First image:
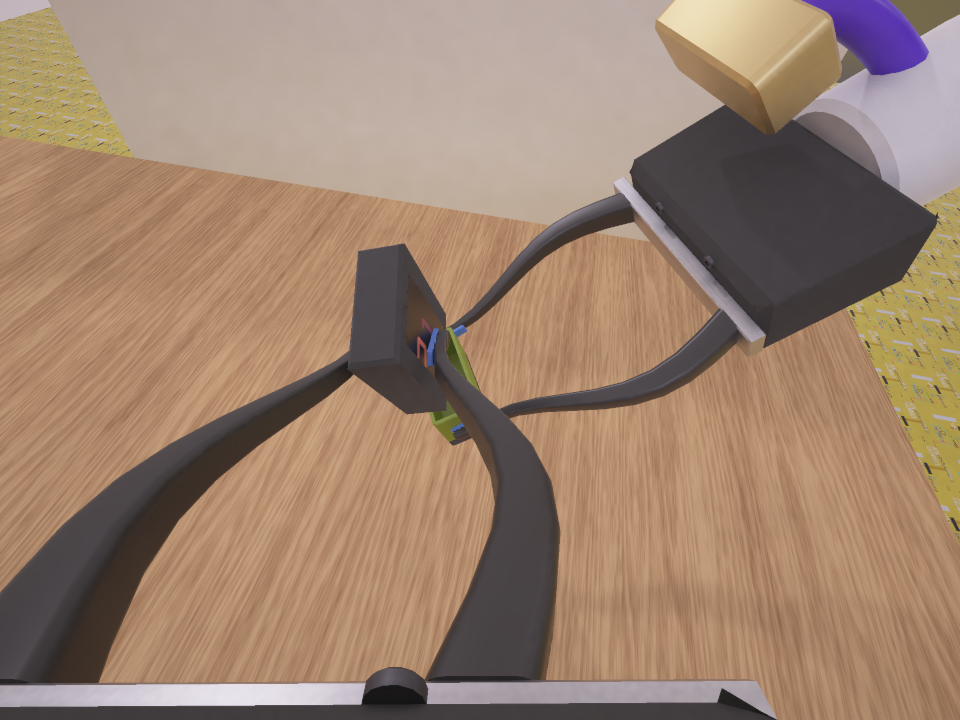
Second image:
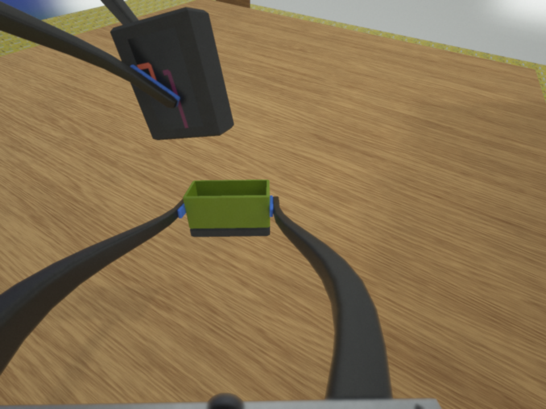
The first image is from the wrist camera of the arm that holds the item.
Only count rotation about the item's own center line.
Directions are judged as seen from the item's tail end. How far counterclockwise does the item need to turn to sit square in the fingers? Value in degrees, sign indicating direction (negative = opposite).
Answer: -2
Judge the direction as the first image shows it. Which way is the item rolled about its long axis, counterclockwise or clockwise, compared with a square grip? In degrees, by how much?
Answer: counterclockwise, 2°
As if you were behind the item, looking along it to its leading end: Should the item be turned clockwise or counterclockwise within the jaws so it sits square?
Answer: clockwise
